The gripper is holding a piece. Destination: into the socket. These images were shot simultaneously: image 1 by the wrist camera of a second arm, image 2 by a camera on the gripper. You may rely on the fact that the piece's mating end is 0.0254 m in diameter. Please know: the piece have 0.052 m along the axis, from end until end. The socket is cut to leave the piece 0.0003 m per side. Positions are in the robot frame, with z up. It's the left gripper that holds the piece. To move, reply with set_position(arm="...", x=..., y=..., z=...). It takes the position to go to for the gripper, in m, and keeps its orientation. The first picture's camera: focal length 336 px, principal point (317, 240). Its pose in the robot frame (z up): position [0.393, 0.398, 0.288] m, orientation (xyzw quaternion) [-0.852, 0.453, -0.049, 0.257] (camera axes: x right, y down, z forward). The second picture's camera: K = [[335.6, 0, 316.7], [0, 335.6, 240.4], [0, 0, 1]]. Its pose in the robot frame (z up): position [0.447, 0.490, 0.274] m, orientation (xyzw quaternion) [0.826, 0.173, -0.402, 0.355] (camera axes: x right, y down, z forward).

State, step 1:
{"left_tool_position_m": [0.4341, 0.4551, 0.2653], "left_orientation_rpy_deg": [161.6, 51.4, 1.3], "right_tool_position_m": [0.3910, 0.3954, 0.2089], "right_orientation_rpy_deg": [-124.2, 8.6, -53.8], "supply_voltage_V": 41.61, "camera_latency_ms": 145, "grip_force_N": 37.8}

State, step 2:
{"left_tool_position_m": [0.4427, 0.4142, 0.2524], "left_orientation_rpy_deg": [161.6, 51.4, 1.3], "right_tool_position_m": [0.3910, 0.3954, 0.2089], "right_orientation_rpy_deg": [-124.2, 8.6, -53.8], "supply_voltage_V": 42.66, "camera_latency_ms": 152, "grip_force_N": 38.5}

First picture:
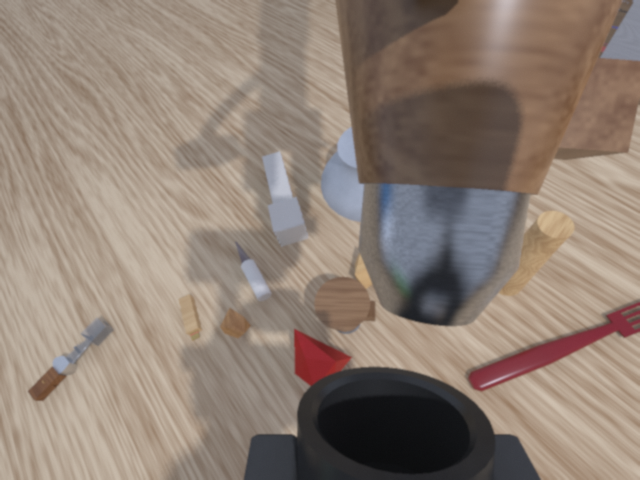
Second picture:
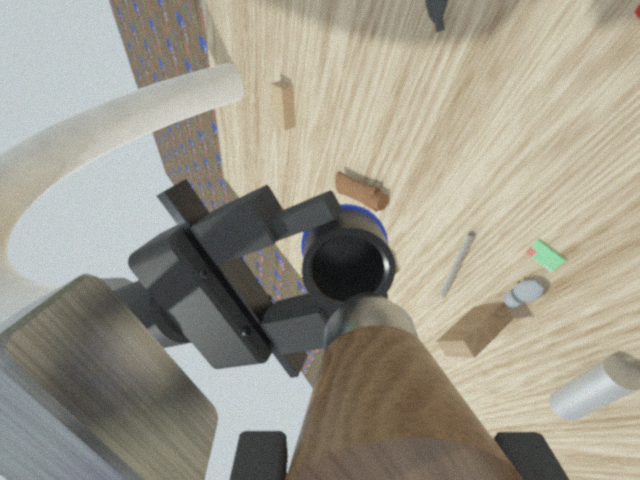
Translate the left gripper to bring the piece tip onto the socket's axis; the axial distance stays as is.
set_position(arm="left", x=0.4386, y=0.4185, z=0.2544)
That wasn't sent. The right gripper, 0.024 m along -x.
set_position(arm="right", x=0.3670, y=0.3954, z=0.2089)
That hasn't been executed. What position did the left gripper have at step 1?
[0.4341, 0.4551, 0.2653]
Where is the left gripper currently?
[0.4427, 0.4142, 0.2524]
